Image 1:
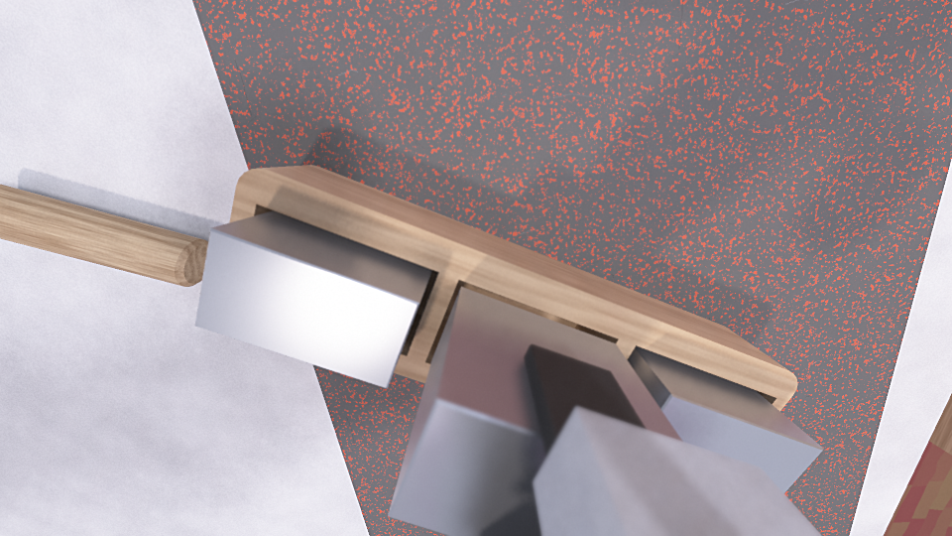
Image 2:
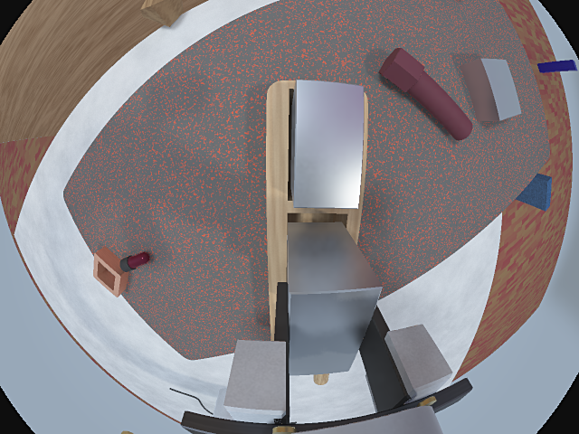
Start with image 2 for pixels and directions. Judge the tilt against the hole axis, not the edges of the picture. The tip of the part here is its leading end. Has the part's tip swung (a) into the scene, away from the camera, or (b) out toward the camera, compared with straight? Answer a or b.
b
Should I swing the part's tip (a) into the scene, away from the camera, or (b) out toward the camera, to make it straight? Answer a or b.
a
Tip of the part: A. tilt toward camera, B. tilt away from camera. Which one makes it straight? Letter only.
B
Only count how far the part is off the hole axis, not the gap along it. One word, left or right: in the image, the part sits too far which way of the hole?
left
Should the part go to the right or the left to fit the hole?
It should go to the right.
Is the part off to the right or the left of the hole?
It's off to the left.
